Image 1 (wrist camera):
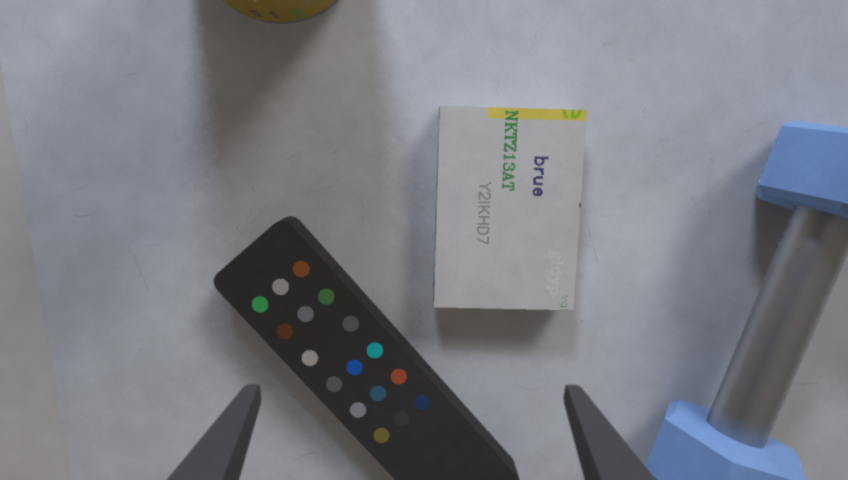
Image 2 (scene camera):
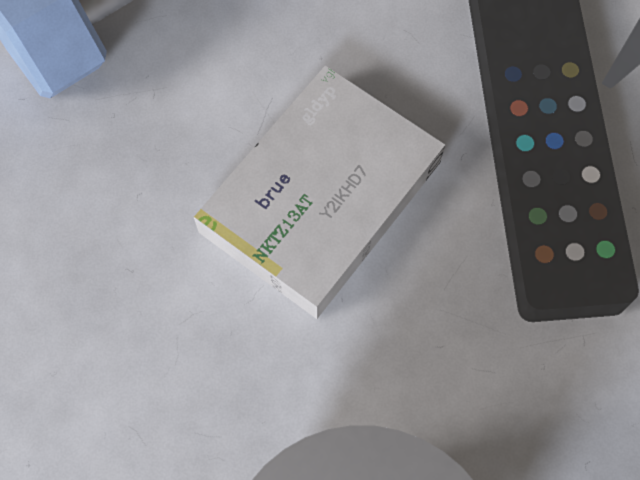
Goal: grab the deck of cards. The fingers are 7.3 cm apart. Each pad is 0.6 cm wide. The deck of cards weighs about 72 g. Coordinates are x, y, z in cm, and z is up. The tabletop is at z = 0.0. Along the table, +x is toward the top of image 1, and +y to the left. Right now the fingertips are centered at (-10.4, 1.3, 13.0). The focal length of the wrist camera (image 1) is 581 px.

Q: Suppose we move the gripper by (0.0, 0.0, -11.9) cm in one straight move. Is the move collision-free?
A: No

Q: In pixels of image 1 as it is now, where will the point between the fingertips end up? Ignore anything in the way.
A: (413, 280)

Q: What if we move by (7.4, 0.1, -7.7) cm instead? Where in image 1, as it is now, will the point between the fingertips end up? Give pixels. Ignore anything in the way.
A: (411, 102)
